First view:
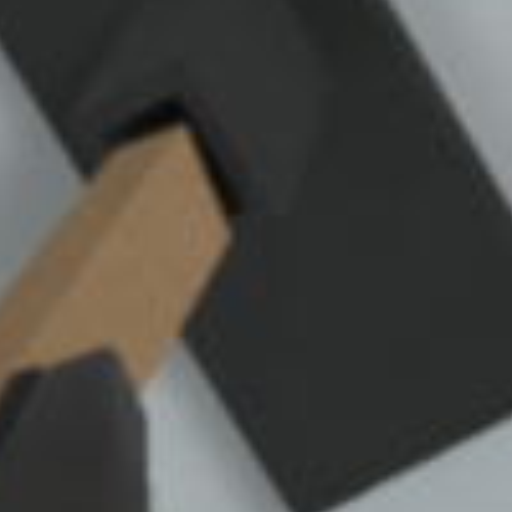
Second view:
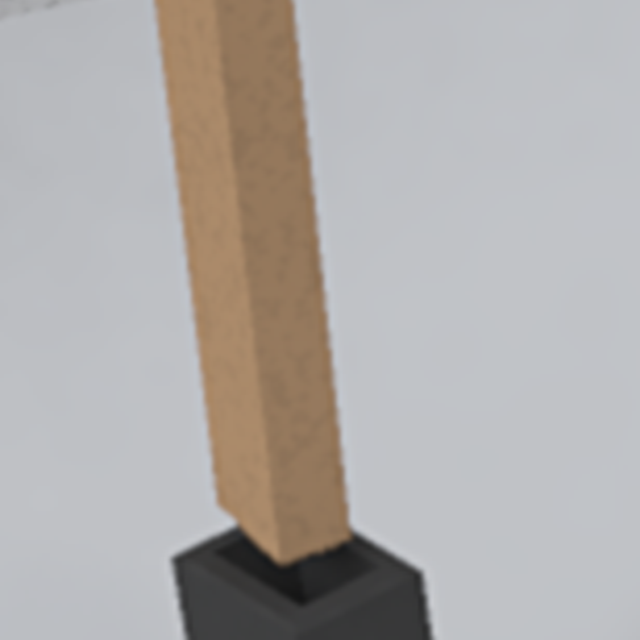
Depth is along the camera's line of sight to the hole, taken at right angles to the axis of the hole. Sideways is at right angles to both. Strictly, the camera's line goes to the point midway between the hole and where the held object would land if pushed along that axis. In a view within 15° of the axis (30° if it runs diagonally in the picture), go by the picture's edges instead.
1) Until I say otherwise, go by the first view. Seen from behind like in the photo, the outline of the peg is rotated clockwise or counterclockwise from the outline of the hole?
clockwise
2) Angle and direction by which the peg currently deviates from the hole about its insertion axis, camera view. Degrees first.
8° clockwise
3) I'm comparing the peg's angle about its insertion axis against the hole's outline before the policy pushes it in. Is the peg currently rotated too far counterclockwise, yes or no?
No.
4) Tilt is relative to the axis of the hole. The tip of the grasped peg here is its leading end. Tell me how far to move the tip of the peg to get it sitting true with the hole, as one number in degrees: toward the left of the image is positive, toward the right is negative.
3°
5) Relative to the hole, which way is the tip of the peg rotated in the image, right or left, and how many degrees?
Right, 3 degrees
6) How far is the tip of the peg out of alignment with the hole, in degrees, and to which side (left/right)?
3 degrees, right
